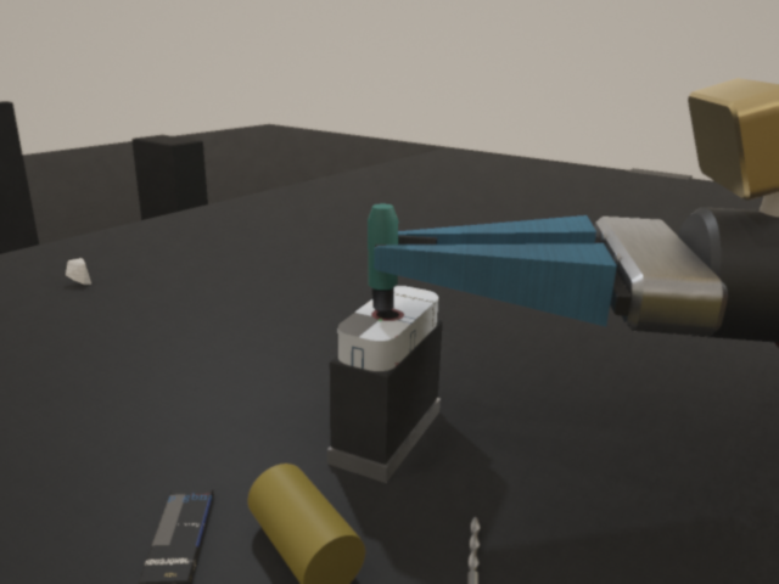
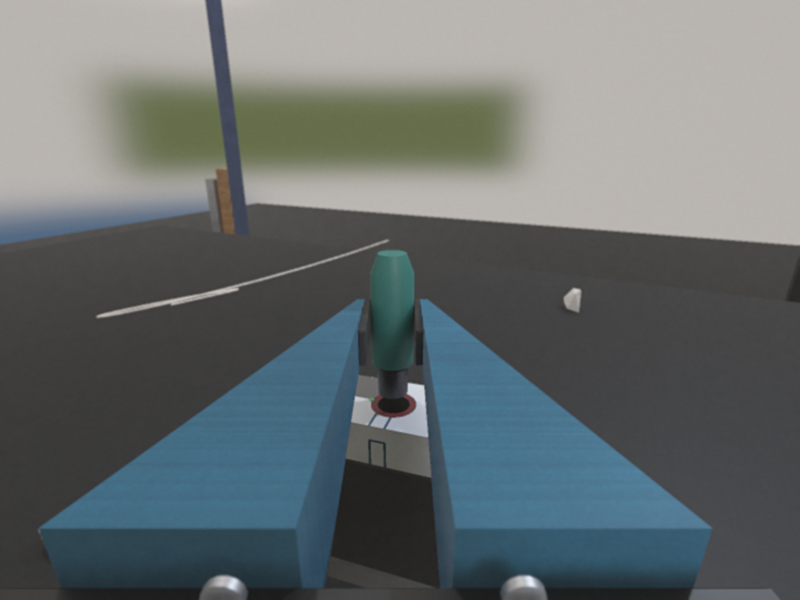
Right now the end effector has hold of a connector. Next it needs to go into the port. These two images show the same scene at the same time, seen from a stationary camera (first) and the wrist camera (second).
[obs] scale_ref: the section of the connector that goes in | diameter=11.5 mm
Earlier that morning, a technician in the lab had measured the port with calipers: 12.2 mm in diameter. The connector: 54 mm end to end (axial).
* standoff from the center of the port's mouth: 2.7 mm
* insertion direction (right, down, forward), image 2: [0.00, 0.94, 0.34]
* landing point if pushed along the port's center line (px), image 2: (392,400)
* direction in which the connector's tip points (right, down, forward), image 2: [0.00, 0.95, 0.31]
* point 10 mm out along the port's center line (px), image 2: (393,380)
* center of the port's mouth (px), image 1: (387,314)
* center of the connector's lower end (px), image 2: (392,394)
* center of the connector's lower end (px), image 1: (383,309)
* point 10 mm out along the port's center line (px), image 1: (388,296)
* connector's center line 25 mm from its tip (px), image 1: (383,263)

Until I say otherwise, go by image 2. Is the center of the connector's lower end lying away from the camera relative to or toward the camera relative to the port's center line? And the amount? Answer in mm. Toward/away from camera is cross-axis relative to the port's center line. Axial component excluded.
2.3 mm away

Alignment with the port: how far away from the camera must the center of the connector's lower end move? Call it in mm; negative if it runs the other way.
-2.3
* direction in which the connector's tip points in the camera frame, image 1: [0.00, 0.93, 0.36]
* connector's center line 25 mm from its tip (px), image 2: (392,333)
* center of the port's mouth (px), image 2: (393,404)
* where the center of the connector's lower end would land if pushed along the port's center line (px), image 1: (383,314)
